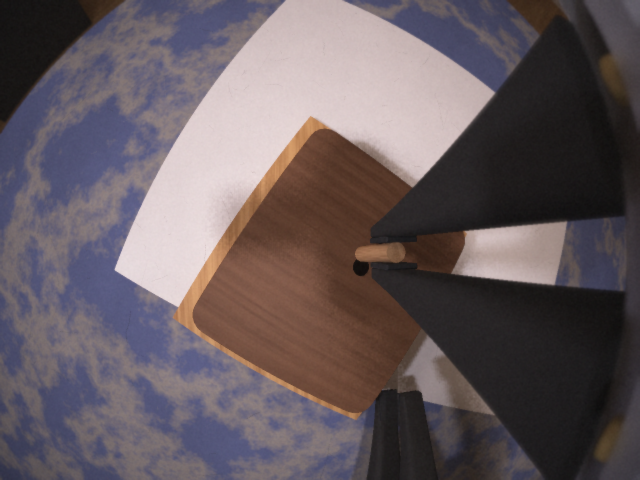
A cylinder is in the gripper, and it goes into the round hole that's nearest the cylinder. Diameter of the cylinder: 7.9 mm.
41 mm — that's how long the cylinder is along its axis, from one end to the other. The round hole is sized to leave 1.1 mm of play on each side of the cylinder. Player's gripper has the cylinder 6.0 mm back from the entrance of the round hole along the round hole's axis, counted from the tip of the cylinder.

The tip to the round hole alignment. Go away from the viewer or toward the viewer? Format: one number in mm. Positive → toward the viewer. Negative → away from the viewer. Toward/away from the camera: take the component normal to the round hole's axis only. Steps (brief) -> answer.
Tip at [362, 253], round hole at [361, 266]
Gap along the axis ≈ 6.0 mm
Pushed straight in, it lands at [358, 254]
Its miss has a component of 3.4 px toward the viewer
Scale that way ≈ 1.78 px/mm
Offset = 3.4 / 1.78 = 1.9 mm
Answer: -1.9
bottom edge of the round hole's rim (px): [361, 276]
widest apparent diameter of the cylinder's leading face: 15 px
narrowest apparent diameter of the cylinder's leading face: 14 px
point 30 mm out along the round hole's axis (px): [383, 268]
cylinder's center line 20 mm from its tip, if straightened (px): [376, 253]
